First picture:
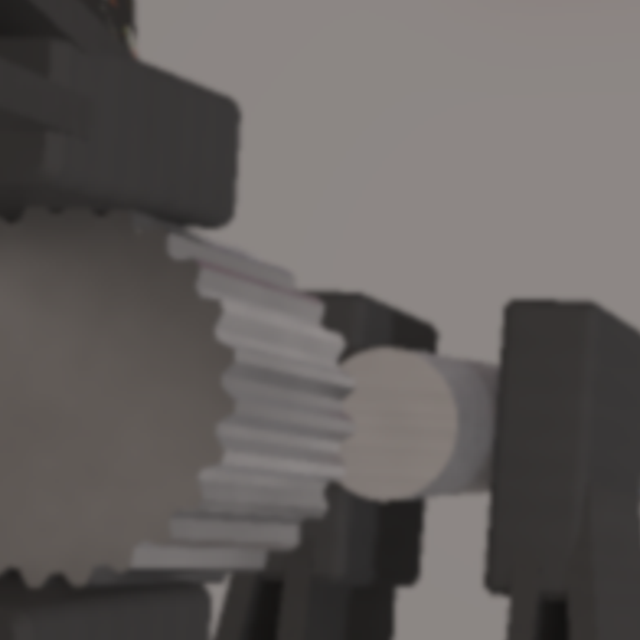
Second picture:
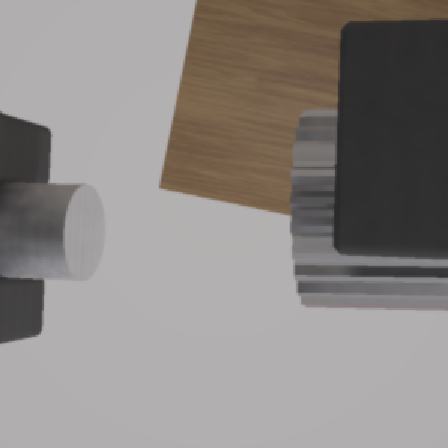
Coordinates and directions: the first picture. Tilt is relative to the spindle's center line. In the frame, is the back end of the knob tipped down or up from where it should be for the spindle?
up

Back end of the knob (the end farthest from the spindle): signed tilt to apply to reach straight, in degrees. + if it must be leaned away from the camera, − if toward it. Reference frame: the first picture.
-2°

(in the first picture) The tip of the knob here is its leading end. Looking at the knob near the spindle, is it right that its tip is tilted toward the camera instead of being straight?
Yes

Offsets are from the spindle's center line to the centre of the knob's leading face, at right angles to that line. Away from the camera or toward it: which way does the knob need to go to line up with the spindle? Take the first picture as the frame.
toward

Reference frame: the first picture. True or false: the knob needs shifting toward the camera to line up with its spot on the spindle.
True

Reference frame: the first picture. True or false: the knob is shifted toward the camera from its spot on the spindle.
False
